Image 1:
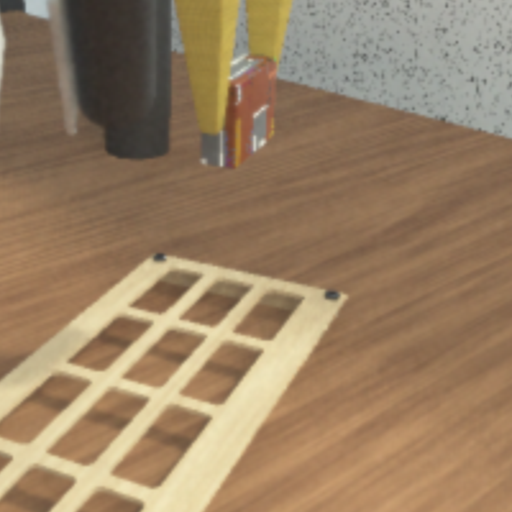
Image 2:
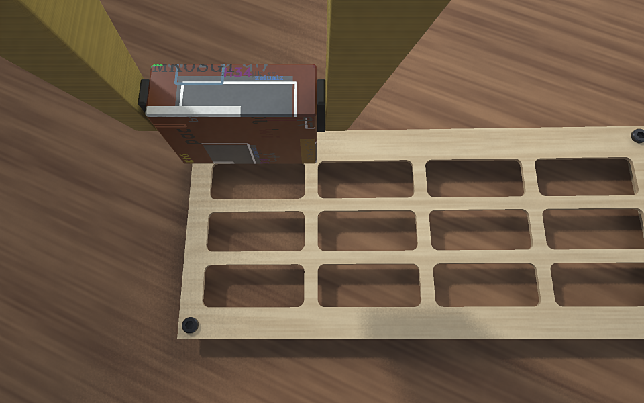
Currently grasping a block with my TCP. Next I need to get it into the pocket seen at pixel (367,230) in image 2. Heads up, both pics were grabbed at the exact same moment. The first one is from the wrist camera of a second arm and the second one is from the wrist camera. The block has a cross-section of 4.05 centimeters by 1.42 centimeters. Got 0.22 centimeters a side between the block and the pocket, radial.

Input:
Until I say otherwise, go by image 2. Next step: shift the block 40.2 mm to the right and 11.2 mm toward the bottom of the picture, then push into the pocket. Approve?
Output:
Not yet. Swing the block's upper end 2° to the left, pivoting on its bottom. Then make that move, and push it straight in.
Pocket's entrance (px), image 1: [165, 355]
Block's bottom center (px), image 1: [238, 149]
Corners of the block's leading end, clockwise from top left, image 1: [201, 163], [241, 132], [272, 136], [234, 169]
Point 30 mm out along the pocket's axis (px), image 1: [165, 287]
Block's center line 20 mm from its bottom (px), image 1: [239, 99]
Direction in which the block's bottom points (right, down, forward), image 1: [0.02, 0.88, 0.48]
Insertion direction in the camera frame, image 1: [0.00, 0.89, 0.45]
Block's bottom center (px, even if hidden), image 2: [250, 142]
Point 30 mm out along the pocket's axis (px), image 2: [372, 213]
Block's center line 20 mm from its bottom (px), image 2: [240, 111]
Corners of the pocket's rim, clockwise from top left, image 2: [317, 210], [415, 209], [418, 250], [317, 250]
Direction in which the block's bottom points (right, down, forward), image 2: [0.00, 0.29, 0.96]
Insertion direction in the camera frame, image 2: [0.04, 0.29, 0.96]
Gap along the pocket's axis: 74.2 mm
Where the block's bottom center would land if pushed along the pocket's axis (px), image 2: [279, 207]
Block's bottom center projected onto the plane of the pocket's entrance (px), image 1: [230, 317]
